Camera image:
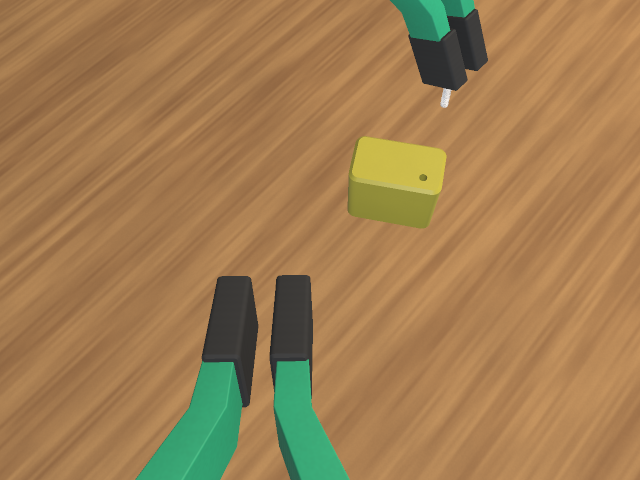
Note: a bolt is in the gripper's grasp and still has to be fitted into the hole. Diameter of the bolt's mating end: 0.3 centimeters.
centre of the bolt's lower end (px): [444, 104]
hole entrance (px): [423, 177]
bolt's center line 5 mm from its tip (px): [446, 95]
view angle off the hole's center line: 32°
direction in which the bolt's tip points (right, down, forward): [0.05, 0.48, 0.88]
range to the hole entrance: 27.3 cm
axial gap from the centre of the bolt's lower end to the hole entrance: 57.6 mm
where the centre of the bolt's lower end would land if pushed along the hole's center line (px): [423, 181]
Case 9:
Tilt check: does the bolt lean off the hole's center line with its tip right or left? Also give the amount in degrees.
2° right
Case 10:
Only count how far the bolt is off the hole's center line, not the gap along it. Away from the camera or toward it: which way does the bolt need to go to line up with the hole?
away
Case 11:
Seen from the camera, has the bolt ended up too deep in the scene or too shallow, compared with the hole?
Too shallow
